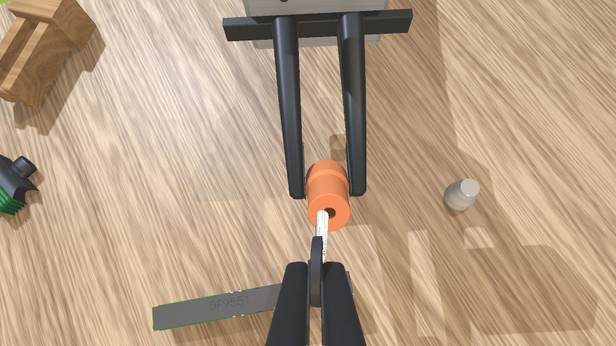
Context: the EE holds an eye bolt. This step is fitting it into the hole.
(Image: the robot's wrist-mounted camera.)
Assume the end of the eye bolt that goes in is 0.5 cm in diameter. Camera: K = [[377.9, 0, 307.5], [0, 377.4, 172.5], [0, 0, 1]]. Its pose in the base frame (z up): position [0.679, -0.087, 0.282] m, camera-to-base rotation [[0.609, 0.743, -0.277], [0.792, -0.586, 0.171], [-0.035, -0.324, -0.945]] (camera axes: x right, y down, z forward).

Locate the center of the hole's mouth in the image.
(329, 213)

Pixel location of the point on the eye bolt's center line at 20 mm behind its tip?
(319, 242)

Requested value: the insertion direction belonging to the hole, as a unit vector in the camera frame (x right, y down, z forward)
[0.01, -0.38, 0.92]

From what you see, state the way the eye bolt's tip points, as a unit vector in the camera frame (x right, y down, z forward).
[0.08, -0.38, 0.92]

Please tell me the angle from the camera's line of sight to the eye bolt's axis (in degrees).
29.0

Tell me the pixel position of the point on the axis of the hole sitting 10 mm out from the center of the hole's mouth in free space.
(330, 225)

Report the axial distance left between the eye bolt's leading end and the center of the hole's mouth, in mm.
4.6

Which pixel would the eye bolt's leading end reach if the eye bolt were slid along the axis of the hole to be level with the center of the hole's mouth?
(322, 209)

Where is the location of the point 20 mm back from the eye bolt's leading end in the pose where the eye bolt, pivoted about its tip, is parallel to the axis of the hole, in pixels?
(323, 242)

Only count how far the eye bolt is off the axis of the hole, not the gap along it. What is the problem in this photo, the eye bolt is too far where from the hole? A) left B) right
A

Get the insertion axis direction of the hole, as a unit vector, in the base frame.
[-0.53, 0.39, -0.75]

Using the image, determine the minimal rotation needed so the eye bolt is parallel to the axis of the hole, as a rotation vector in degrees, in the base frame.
[-2, 2, 3]

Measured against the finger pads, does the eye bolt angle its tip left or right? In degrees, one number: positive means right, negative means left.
3.9

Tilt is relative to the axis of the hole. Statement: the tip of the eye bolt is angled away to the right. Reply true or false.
true

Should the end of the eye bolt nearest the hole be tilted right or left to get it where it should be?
left

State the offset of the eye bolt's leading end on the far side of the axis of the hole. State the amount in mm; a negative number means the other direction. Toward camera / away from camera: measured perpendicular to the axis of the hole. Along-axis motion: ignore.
-1.9
